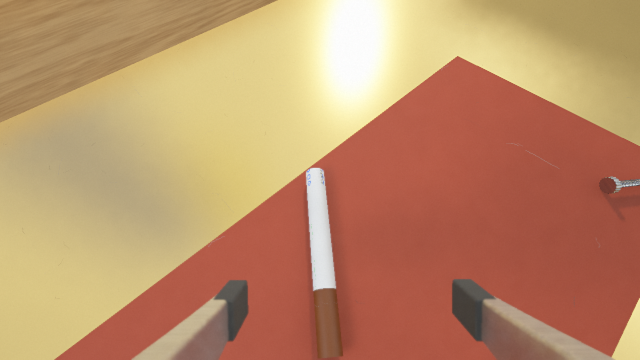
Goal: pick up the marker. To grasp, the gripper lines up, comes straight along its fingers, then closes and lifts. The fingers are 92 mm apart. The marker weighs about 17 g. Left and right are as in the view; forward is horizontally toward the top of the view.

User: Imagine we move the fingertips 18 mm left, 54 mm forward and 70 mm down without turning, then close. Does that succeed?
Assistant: Yes.

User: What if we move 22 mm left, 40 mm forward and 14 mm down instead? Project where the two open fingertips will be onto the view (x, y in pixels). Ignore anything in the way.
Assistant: [226, 227] and [386, 226]

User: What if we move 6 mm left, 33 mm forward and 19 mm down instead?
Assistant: [253, 241] and [414, 240]
